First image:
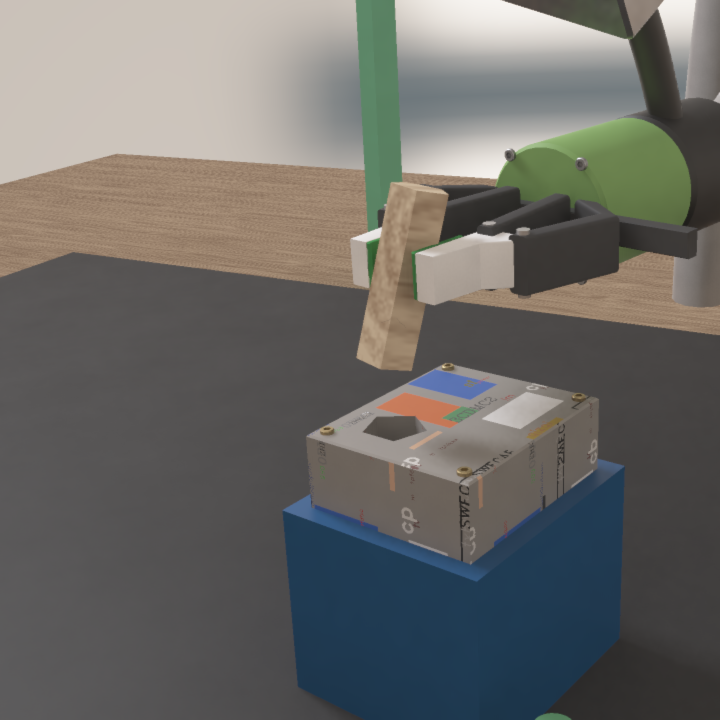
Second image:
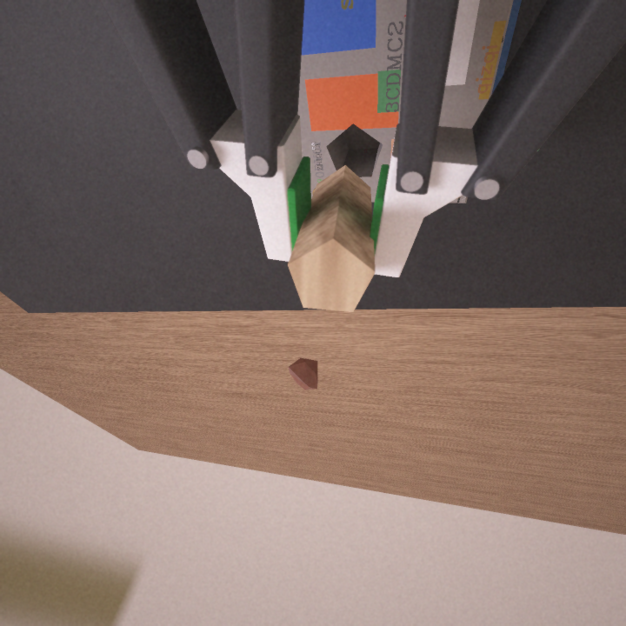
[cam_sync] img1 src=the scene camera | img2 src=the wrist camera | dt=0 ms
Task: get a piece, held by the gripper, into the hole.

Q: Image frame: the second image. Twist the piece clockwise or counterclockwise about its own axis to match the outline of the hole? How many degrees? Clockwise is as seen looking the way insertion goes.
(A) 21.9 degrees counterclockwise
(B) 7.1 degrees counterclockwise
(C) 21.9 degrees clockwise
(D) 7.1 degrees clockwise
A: B

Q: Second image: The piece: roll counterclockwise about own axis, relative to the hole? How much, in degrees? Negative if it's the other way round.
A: -7.1

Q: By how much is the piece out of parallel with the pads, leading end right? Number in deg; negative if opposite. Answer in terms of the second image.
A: -5.6

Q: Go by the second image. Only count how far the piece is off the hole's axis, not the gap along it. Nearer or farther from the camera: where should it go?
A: nearer

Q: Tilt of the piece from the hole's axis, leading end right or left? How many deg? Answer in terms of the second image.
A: left, 2.8 degrees

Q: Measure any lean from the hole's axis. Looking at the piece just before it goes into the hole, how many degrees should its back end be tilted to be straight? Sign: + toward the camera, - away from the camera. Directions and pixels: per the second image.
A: -14.5°

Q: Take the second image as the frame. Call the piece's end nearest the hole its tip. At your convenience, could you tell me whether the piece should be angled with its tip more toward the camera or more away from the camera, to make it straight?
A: Toward
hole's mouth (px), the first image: (394, 427)
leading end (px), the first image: (385, 362)
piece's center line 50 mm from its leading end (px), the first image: (413, 223)
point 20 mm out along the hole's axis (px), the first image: (392, 375)
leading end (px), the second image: (342, 194)
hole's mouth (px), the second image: (354, 154)
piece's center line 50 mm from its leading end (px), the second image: (333, 255)
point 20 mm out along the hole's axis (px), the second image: (346, 179)
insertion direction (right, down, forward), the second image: [0.22, -0.75, 0.62]
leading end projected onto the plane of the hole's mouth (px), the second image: (353, 161)
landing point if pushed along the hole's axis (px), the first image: (388, 429)
